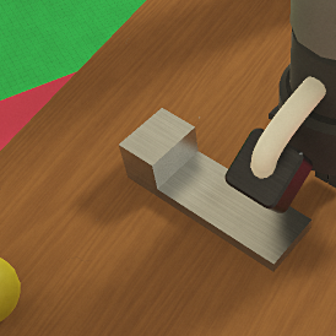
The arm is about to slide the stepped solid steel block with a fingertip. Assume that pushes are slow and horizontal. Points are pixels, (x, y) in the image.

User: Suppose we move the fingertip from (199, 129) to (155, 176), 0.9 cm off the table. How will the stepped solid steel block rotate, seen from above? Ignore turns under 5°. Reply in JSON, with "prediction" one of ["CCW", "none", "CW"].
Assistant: {"prediction": "CCW"}
